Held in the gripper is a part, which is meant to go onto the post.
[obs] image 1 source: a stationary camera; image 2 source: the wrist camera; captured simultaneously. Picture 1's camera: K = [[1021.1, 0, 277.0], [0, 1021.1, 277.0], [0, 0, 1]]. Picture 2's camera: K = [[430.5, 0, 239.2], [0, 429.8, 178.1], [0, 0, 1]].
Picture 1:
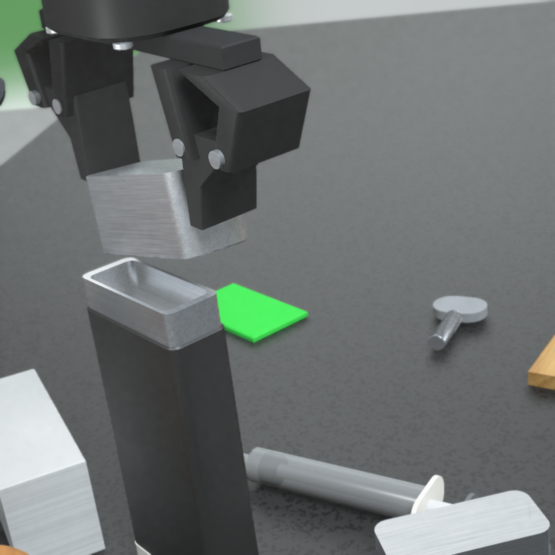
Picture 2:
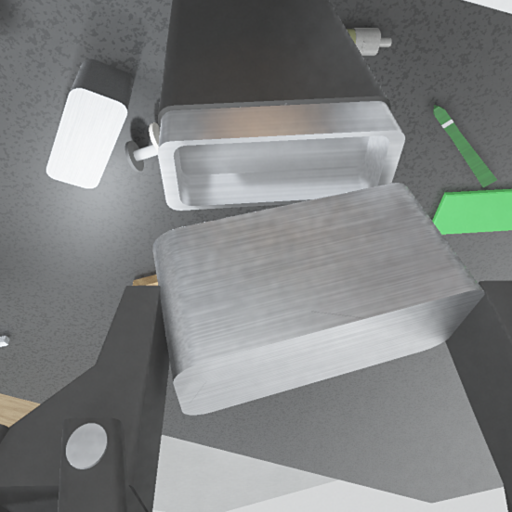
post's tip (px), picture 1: (147, 284)
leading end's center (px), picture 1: (173, 246)
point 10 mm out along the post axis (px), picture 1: (141, 251)
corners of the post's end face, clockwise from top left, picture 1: (79, 276), (129, 256), (220, 292), (167, 316)
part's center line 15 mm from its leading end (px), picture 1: (161, 195)
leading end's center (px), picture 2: (284, 240)
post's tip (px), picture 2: (280, 172)
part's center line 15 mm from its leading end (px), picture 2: (312, 307)
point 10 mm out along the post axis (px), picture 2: (288, 210)
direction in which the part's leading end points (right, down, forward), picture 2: [-0.26, -0.70, 0.67]
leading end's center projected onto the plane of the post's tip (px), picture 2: (278, 210)
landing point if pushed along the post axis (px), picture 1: (177, 271)

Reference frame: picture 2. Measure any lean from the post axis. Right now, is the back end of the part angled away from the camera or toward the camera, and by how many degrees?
Away from the camera, 5 degrees

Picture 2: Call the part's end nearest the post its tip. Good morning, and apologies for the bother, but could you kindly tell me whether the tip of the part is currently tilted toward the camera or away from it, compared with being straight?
Toward

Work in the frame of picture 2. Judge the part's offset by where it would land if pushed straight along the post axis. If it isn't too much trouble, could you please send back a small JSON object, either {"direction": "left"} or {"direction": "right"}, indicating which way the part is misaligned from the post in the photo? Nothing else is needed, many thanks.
{"direction": "left"}

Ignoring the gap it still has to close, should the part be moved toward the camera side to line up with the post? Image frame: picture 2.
Yes

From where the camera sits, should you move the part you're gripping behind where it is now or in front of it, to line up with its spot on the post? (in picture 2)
In front

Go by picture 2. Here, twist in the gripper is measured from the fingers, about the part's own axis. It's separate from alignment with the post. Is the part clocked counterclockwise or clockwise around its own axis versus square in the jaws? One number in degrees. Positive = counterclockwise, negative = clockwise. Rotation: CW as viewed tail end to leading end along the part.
0

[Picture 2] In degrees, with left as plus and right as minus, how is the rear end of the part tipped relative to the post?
-10°
